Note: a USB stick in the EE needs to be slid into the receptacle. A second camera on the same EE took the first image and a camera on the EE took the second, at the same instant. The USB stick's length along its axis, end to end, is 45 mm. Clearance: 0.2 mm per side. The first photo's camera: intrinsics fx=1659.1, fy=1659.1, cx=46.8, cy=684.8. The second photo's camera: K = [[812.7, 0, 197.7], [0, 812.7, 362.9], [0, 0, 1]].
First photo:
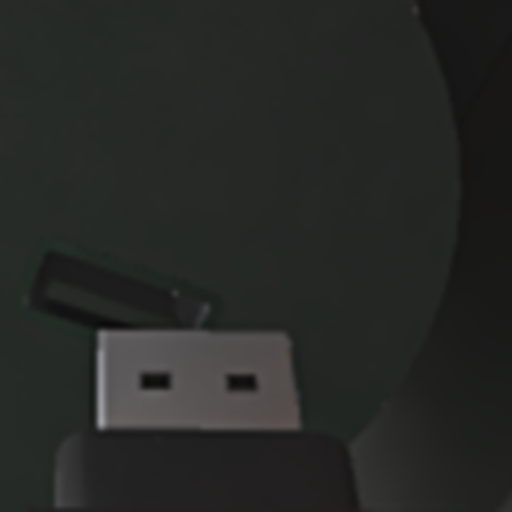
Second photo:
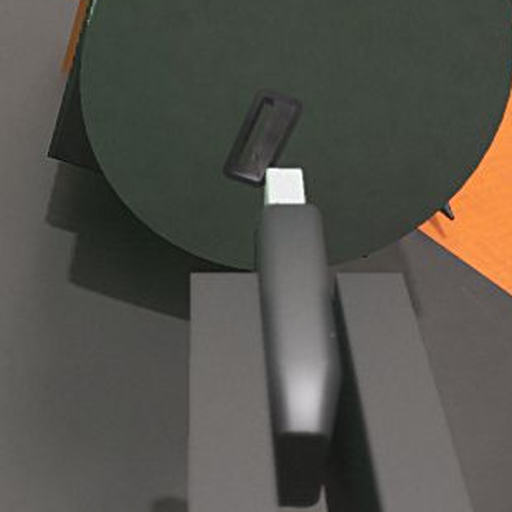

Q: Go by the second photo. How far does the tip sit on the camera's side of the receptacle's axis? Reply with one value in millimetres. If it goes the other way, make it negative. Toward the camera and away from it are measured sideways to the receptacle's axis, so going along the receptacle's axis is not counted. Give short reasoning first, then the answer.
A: The second photo: tip at [280, 208], receptacle at [261, 140]
The first photo: tip at [191, 358], receptacle at [117, 305]
Let g be the gap along the axis, d the offset away from the second photo's camera, and s the offset to the right in the second photo
s ≈ 1.5 mm
In the second photo it looks 9.0 mm out along the axis: 0.48 g + 0.87 d - 0.01 s = 9.0
In the first photo it looks 4.6 mm across the axis (right is positive): 1.0 d - 0.06 s = 4.6
Solving: g = 10.3 mm, d = 4.7 mm
Answer: -4.7

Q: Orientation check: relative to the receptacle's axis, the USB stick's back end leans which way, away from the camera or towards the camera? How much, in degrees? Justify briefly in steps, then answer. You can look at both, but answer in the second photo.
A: Tip at [280, 208]
30 mm back along its center line: [291, 362]
If it were straight, that would be at [301, 365]
The difference has a component of 4.5 px towards the camera
At about 6.71 px/mm, that's 4.5 / 6.71 = 0.7 mm
Its back end leans asin(0.7 / 30) = 1° that way, so its tip points away from the camera
Answer: towards, 1°

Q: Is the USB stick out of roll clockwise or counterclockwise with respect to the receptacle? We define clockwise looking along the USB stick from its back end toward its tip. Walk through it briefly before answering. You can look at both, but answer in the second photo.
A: Across its tip, its midline runs from [263, 207] to [297, 208]
Matched to the receptacle, that would run from [265, 202] to [296, 213]
So it's rolled about 20° counterclockwise
Answer: counterclockwise

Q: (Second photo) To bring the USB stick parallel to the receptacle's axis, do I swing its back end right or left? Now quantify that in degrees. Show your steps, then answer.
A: Tip at [280, 208]
30 mm back along its center line: [291, 362]
If it were straight, that would be at [301, 365]
The difference has a component of 9.4 px left
At about 9.48 px/mm, that's 9.4 / 9.48 = 1.0 mm
Its back end leans asin(1.0 / 30) = 2° that way, so its tip points right
Answer: right, 2°
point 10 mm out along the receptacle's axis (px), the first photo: [122, 385]
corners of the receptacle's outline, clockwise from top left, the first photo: [47, 247], [211, 304], [182, 359], [23, 305]
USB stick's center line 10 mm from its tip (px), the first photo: [199, 454]
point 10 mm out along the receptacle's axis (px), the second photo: [265, 178]
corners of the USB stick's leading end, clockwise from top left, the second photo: [266, 167], [301, 168], [294, 246], [261, 245]
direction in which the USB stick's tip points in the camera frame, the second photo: [0.04, -0.68, 0.73]
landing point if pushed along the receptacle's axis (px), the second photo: [275, 168]
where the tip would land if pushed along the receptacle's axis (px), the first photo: [181, 277]
